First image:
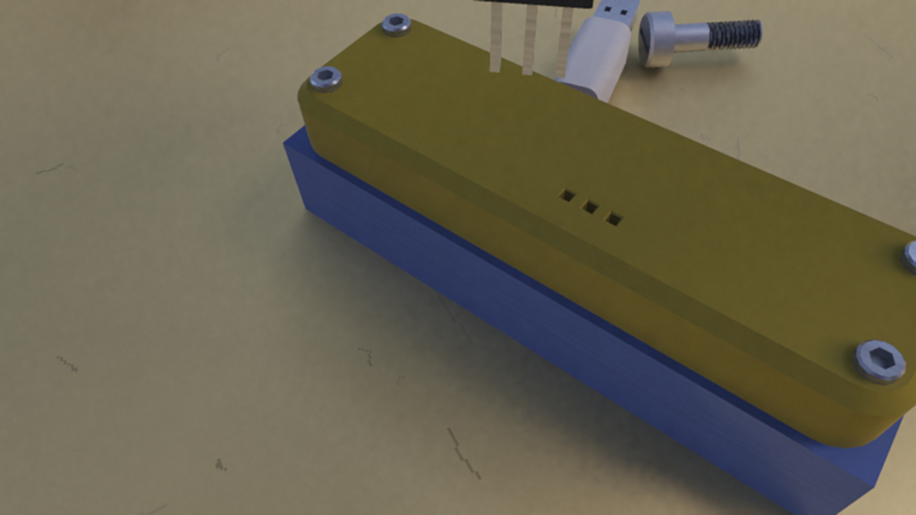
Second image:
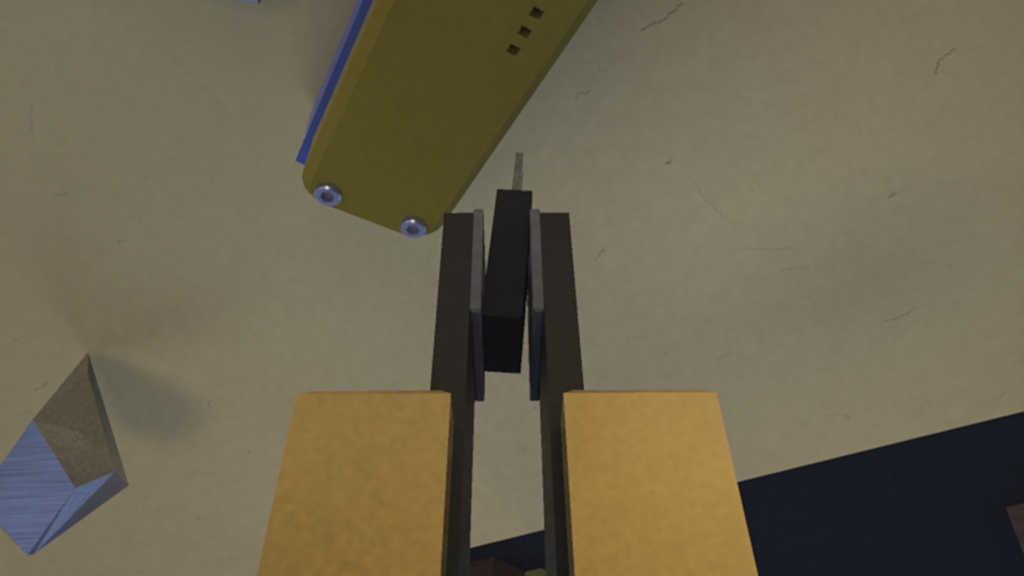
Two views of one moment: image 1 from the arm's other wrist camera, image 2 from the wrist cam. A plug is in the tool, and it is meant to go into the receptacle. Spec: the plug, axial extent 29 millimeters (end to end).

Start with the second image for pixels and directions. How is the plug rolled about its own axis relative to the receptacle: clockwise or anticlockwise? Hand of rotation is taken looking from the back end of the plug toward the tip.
anticlockwise
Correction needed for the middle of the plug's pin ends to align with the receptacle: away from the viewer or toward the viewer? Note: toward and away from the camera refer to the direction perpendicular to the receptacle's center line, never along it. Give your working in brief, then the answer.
The second image: tip at [519, 174], receptacle at [524, 33]
The first image: tip at [527, 71], receptacle at [590, 206]
Let g be the gap along the axis, d the offset away from the second image's camera, and s the offset to the right in the second image
s ≈ 0.3 mm
In the second image it looks 18.8 mm out along the axis: 0.53 g + 0.85 d = 18.8
In the first image it looks 13.3 mm out along the axis: 0.66 g - 0.04 d - 0.75 s = 13.3
Solving: g = 21.0 mm, d = 9.0 mm
Answer: toward
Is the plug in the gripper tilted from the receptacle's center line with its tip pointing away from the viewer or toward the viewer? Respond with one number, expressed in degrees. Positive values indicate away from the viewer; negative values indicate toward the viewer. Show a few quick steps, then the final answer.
If it were straight, the plug would be seen about 42° from end-on
It's seen about 41° from end-on
Its back end leans 42 - 41 = 1° toward the viewer, so its tip points away from the viewer
Answer: +1
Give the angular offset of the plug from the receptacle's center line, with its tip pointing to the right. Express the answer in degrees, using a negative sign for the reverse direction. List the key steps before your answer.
Tip at [519, 174]
20 mm back along its center line: [508, 283]
If it were straight, that would be at [514, 286]
The difference has a component of 6.0 px to the left
At about 8.17 px/mm, that's 6.0 / 8.17 = 0.7 mm
Its back end leans asin(0.7 / 20) = 2° that way, so its tip points to the right
Answer: +2
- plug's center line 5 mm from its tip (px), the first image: [530, 30]
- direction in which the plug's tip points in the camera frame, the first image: [0.02, 0.62, 0.78]
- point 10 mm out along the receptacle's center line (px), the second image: [522, 73]
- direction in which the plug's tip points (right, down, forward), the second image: [0.08, -0.76, 0.65]
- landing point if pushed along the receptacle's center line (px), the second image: [523, 83]
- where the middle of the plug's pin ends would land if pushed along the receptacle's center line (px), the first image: [521, 200]
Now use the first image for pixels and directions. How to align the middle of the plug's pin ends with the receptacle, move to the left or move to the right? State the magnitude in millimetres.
right, 8.9 mm
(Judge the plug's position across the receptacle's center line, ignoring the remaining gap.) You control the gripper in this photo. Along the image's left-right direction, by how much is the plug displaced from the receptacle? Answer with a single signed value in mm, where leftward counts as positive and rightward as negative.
+8.9 mm
